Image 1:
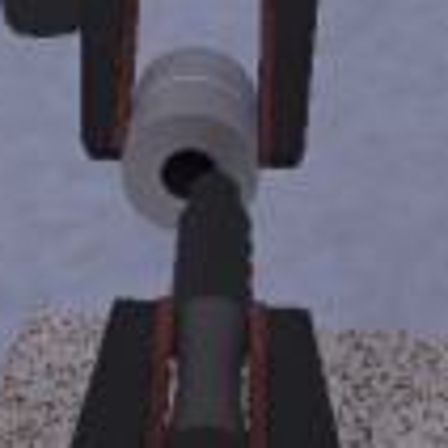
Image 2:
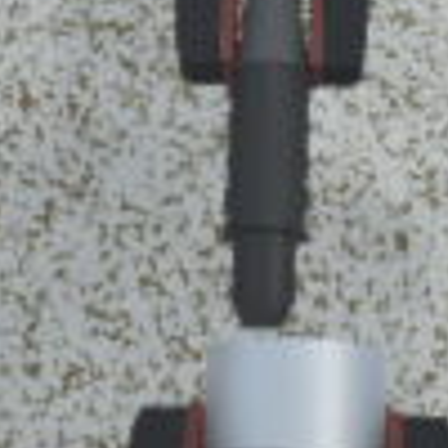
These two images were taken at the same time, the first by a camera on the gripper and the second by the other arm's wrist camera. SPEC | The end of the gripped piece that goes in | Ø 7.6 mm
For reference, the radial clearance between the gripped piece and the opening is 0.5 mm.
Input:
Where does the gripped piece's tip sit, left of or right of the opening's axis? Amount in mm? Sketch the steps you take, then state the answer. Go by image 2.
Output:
Tip at [262, 326], opening at [295, 349]
Gap along the axis ≈ 2.4 mm
Pushed straight in, it lands at [261, 347]
Its miss has a component of 33.7 px left
Scale that way ≈ 8.65 px/mm
Offset = 33.7 / 8.65 = 3.9 mm
=> 3.9 mm left
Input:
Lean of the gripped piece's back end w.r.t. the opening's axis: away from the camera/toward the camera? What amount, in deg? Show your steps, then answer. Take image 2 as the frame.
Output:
Tip at [262, 326]
30 mm back along its center line: [270, 84]
If it were straight, that would be at [270, 80]
The difference has a component of 3.7 px away from the camera
At about 2.41 px/mm, that's 3.7 / 2.41 = 1.5 mm
Its back end leans asin(1.5 / 30) = 3° that way, so its tip points toward the camera
=> 3° away
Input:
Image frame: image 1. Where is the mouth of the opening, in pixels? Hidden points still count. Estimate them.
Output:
[190, 175]
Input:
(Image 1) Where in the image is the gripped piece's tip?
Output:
[215, 184]
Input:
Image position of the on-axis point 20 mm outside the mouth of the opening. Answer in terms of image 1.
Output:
[183, 253]
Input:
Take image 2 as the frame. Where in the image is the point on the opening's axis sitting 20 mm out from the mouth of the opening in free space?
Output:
[299, 179]
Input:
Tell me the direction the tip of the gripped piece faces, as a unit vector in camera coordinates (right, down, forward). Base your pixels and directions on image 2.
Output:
[-0.04, 0.91, -0.41]
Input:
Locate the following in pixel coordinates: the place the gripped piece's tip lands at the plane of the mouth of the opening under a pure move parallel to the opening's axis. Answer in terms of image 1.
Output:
[216, 175]
